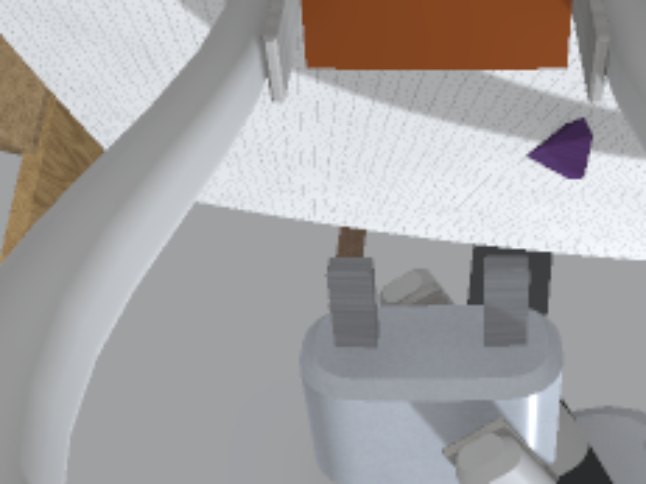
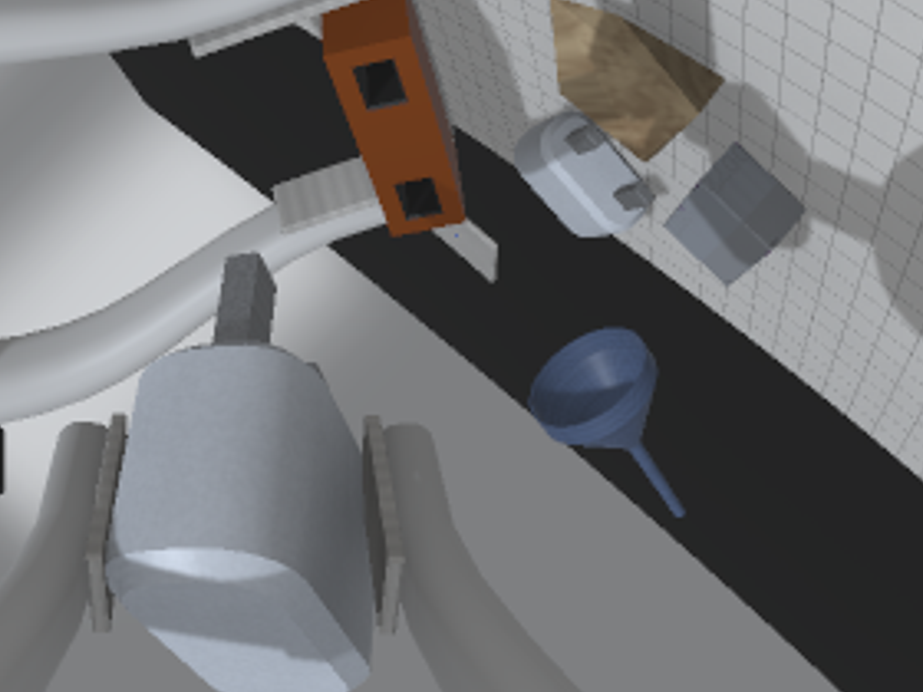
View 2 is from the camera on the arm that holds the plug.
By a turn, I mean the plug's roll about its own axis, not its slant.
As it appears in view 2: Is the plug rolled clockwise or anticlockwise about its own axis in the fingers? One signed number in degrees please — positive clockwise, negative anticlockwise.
-20
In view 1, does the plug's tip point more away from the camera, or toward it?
Toward
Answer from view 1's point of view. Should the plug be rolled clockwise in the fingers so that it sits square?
No
